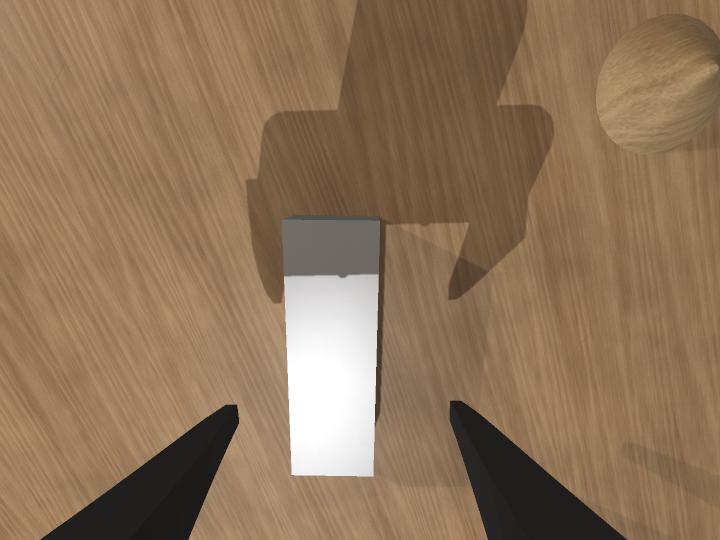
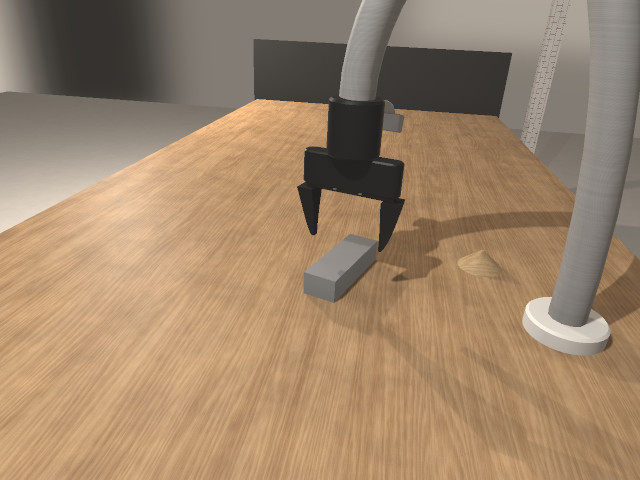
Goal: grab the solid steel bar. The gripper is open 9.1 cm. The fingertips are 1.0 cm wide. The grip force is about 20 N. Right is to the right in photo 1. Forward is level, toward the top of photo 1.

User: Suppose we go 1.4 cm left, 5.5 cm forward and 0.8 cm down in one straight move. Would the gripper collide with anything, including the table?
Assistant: No.
